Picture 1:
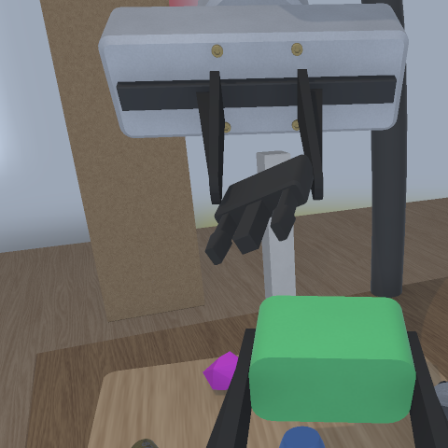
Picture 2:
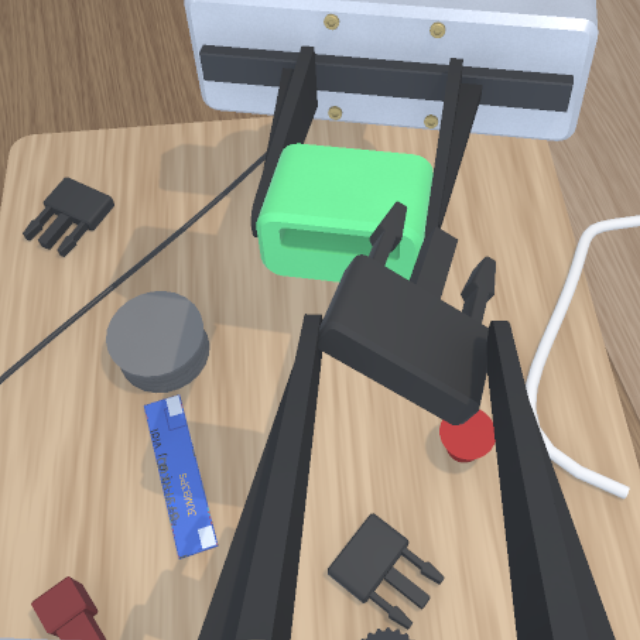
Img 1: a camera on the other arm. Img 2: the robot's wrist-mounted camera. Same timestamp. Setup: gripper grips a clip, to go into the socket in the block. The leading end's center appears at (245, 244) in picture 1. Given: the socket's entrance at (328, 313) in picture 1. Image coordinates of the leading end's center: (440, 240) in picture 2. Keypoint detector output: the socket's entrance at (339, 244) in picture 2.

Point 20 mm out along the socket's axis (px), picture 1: (327, 279)
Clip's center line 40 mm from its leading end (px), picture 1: (269, 184)
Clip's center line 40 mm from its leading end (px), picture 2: (400, 364)
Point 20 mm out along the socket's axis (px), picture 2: (325, 301)
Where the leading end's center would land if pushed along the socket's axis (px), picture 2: (445, 205)
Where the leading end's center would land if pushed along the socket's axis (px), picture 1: (240, 264)
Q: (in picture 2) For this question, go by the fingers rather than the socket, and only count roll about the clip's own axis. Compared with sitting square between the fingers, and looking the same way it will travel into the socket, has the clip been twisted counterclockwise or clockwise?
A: clockwise
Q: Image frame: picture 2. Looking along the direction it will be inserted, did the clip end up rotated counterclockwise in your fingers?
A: No
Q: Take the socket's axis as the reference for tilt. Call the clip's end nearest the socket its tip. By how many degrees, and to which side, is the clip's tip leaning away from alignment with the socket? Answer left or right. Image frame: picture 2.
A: 7 degrees, right
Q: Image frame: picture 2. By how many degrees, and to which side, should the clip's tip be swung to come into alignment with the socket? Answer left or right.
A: 7 degrees, left
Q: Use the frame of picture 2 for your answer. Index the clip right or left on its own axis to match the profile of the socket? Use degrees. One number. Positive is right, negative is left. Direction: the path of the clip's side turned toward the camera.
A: -27
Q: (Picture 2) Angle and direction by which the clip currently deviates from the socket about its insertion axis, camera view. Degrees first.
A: 27° clockwise
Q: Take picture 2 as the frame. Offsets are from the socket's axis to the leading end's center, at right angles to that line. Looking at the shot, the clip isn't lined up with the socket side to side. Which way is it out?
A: Right
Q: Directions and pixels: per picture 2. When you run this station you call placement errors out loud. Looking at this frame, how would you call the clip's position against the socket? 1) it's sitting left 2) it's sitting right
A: 2
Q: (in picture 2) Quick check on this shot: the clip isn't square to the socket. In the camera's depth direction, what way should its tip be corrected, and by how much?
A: Toward the camera, 5°
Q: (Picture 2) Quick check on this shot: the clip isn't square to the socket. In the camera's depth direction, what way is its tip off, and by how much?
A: Away from the camera, 5°
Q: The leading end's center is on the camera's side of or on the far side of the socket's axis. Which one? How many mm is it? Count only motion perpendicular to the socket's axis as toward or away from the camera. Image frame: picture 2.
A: Camera's side, 20 mm
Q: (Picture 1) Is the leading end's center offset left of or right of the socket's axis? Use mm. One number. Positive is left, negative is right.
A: 28
